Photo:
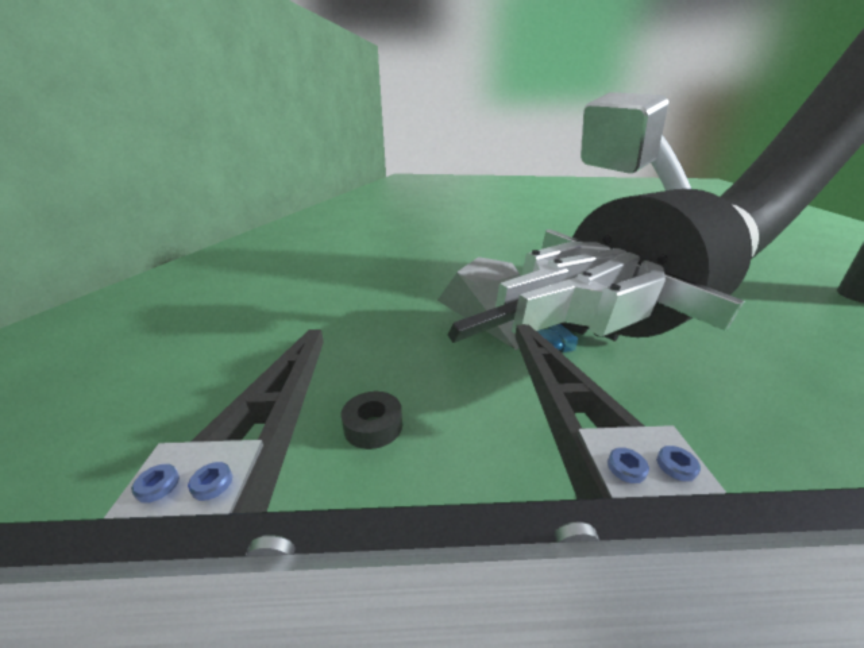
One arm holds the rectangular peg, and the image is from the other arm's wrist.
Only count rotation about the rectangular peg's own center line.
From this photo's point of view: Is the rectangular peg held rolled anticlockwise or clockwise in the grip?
clockwise

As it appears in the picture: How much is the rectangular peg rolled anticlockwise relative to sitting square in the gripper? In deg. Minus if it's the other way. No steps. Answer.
-22

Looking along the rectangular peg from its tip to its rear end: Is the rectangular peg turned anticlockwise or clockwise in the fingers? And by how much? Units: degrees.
clockwise, 22 degrees
